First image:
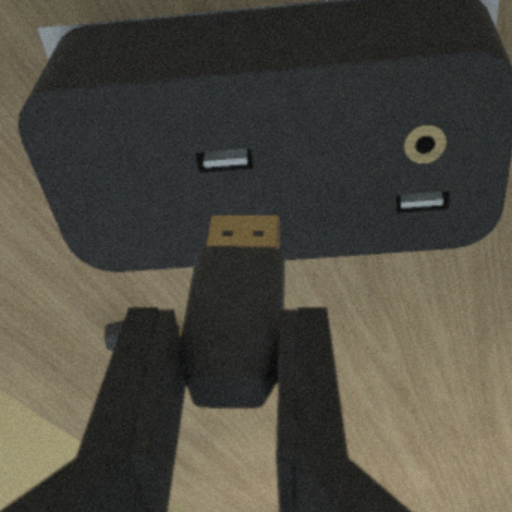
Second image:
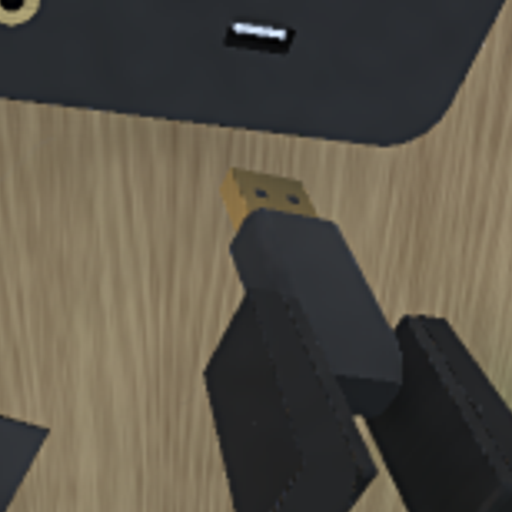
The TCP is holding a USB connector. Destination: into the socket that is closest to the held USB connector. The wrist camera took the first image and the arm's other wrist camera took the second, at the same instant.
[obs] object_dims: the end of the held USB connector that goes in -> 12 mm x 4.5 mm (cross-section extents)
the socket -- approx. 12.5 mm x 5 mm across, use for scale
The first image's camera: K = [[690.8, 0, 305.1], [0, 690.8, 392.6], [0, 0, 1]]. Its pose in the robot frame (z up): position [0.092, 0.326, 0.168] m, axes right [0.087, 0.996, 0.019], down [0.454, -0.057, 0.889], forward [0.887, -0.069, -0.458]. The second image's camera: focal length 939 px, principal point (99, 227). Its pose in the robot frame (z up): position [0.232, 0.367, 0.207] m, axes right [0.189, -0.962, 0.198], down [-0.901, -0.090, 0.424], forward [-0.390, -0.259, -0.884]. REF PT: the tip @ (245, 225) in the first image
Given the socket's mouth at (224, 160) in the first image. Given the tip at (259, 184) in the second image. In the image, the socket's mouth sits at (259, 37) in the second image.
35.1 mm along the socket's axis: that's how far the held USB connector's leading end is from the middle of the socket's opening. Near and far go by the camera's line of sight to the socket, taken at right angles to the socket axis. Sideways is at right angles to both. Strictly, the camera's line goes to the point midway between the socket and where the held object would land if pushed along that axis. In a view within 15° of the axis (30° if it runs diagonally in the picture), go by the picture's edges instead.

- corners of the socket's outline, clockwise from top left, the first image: (194, 152), (250, 148), (254, 168), (198, 173)
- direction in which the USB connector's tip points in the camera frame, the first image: [0.01, -0.74, 0.67]
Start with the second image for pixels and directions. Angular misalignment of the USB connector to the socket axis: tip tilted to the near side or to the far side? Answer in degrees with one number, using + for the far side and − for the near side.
-1
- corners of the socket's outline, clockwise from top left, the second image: (231, 19), (296, 29), (286, 55), (222, 45)
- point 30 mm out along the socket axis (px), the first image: (212, 244)
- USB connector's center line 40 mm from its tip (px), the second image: (352, 392)
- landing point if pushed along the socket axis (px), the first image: (255, 126)
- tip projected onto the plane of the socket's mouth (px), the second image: (204, 68)
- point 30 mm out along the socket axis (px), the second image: (314, 131)
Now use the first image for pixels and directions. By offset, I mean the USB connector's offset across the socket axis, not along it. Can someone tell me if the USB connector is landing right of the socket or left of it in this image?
It's landing right of it.
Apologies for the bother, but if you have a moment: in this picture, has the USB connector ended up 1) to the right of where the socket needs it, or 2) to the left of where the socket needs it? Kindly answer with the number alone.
1
